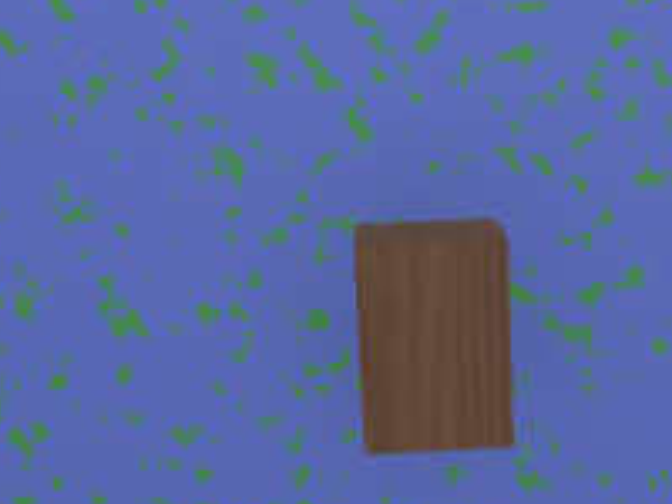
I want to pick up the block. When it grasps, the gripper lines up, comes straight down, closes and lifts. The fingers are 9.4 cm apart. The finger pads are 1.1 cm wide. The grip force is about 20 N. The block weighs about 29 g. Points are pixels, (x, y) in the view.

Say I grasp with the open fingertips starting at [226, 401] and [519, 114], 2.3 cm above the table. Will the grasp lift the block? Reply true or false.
false
